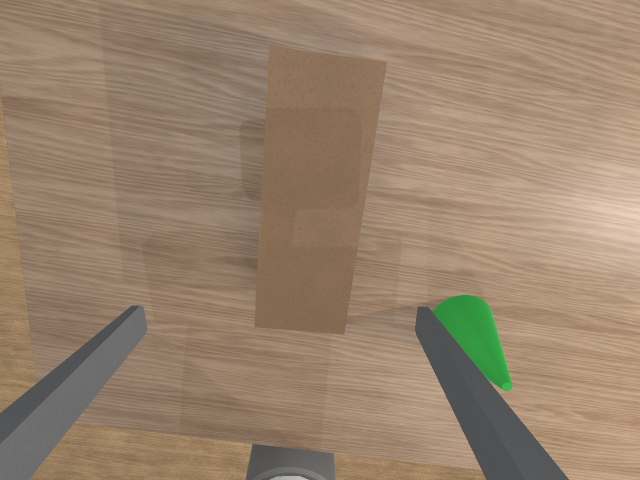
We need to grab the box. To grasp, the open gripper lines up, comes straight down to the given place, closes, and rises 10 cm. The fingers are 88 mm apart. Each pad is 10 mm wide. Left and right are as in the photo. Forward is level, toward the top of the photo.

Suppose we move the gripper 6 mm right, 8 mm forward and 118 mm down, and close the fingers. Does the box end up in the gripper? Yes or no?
Yes
